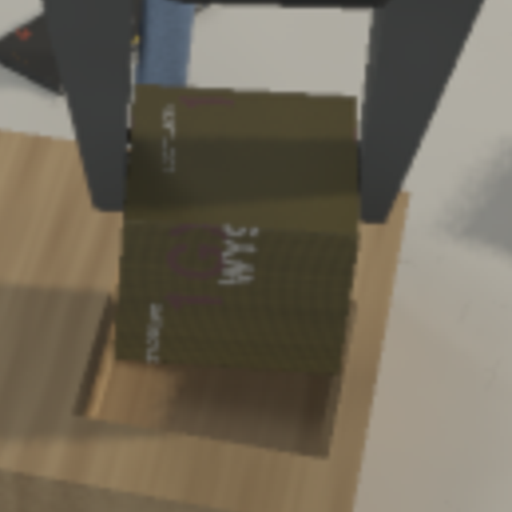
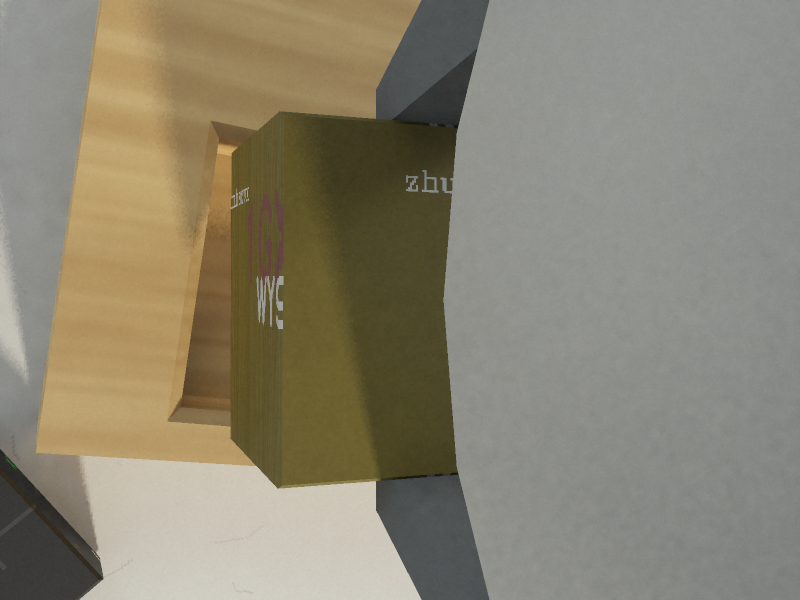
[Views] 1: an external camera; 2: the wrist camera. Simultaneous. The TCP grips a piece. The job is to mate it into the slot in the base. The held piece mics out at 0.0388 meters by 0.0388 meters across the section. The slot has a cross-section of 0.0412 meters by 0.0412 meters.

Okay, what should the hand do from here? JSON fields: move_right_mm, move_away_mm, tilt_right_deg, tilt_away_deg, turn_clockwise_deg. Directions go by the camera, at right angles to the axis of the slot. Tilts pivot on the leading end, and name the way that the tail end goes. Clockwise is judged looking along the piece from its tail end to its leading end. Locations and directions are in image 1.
{"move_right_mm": -0.3, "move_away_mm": -0.7, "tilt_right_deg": 1, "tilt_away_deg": 2, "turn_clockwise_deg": 8}
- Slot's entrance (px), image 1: (218, 356)
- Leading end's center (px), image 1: (227, 295)
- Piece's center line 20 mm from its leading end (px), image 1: (237, 207)
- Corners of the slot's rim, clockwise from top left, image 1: (126, 270), (346, 306), (317, 450), (84, 409)
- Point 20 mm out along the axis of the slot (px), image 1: (229, 269)
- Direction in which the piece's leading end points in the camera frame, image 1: [0.05, 0.72, 0.69]
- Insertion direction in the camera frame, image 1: [0.02, 0.75, 0.67]
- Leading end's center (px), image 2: (365, 296)
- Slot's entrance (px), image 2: (332, 291)
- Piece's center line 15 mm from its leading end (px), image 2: (402, 298)
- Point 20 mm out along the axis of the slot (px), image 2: (377, 295)
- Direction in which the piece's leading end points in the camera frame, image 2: [-0.35, -0.02, 0.94]
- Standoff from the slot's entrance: 13.6 mm
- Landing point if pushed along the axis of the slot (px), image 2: (336, 293)
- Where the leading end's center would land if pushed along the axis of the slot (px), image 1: (220, 354)
